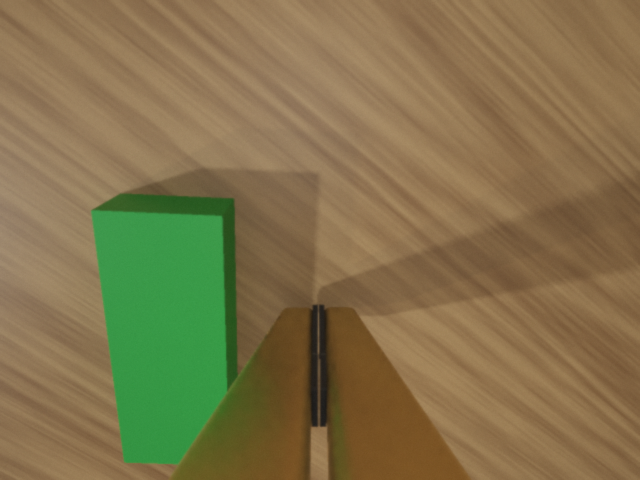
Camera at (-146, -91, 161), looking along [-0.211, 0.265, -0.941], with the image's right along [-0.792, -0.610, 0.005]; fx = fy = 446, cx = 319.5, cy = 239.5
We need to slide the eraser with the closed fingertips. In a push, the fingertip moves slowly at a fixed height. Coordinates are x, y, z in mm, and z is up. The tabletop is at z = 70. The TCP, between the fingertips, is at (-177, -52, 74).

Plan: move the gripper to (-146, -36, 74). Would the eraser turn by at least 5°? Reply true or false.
true

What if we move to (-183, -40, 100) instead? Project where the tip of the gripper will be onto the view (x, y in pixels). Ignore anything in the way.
(302, 460)

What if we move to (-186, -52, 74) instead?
(352, 342)
